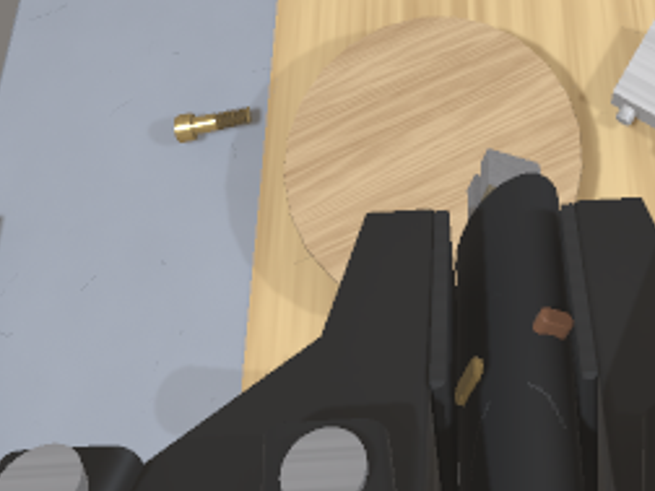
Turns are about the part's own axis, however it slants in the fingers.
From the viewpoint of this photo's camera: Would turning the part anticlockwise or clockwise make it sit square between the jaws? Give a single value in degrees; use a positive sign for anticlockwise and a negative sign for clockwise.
25
